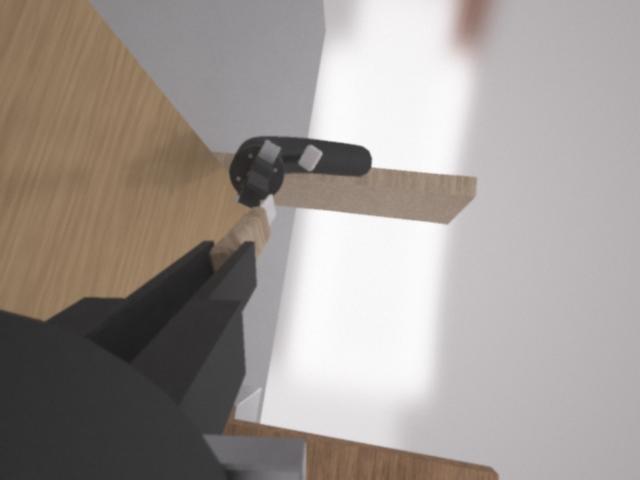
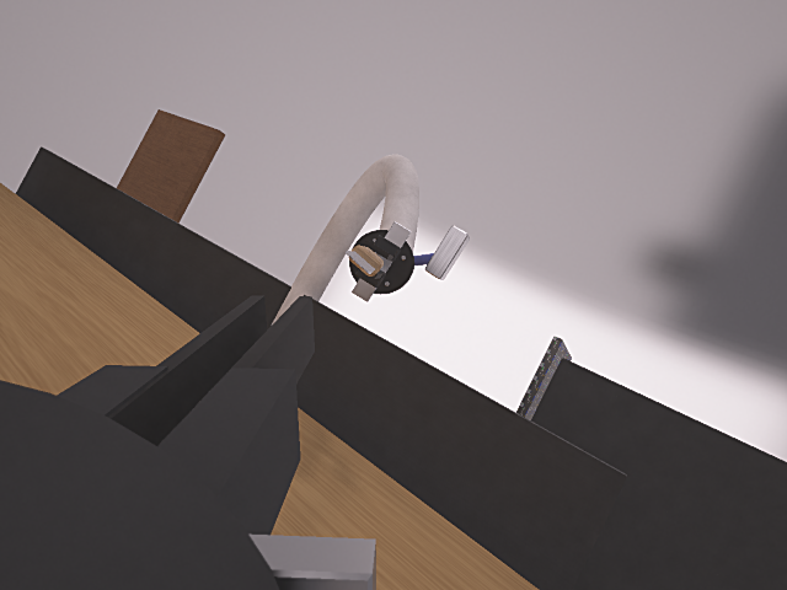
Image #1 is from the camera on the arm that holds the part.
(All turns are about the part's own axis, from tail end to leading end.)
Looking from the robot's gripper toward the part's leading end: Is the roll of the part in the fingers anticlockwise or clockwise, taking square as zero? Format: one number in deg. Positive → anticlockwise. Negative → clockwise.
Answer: 9.7
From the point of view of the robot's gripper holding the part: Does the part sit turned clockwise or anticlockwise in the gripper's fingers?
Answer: anticlockwise
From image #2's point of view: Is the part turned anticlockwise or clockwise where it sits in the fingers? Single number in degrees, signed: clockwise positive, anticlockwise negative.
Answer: 9.7
